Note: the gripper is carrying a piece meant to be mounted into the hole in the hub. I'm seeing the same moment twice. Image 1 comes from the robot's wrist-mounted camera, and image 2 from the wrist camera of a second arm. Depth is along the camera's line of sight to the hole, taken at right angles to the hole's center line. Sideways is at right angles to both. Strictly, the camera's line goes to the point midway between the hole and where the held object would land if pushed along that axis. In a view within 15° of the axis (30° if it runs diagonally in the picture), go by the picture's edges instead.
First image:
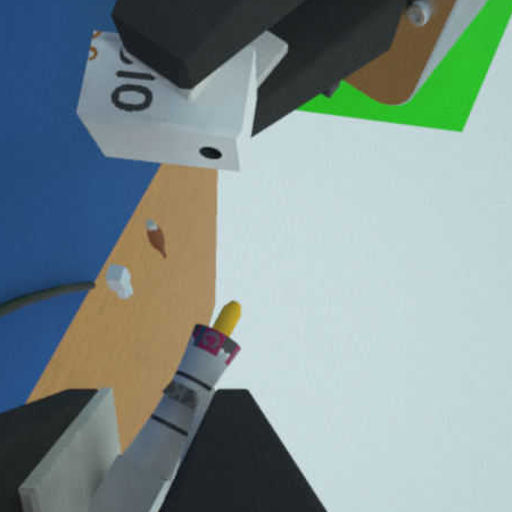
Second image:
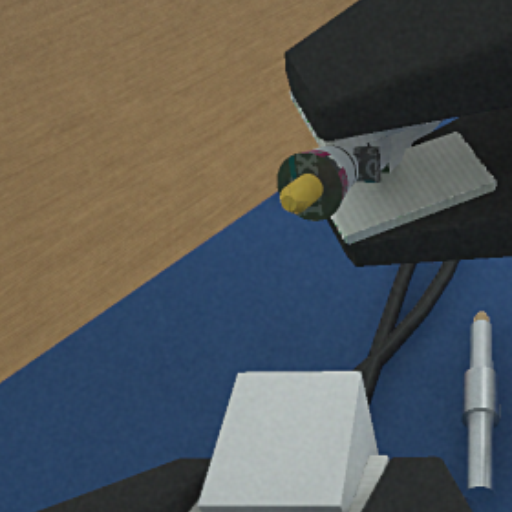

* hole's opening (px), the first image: (210, 153)
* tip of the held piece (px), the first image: (236, 303)
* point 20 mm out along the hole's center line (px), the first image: (192, 263)
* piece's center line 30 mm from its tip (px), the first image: (150, 461)
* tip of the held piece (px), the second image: (288, 203)
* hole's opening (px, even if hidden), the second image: (311, 402)
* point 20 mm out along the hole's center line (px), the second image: (337, 277)
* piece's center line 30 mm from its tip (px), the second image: (362, 146)
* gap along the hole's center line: 24.7 mm
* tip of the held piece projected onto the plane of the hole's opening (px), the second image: (243, 352)
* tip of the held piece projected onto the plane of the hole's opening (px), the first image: (255, 173)
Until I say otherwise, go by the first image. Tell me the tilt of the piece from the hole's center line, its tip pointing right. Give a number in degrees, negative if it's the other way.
+19
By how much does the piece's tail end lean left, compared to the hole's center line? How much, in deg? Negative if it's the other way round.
+19
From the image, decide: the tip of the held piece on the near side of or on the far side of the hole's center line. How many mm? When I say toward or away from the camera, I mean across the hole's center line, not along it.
far side, 4.0 mm
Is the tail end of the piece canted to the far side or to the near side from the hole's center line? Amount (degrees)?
near side, 6 degrees
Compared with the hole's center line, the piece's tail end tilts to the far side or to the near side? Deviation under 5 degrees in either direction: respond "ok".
near side
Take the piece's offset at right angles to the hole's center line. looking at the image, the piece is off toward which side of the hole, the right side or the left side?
the right side
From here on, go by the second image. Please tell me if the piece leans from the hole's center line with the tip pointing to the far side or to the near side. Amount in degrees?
near side, 14 degrees
